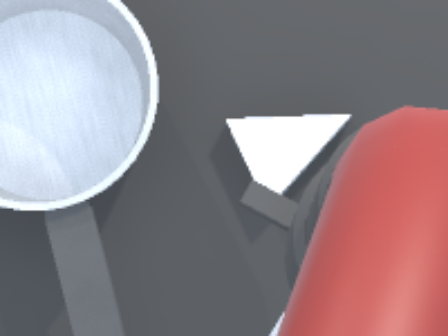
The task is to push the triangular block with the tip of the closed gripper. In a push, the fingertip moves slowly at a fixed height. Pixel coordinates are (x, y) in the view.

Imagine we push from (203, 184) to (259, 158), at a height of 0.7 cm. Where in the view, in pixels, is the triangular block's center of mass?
(281, 148)

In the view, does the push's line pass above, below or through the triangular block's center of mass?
Through it

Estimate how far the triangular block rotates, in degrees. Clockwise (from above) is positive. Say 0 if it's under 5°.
0
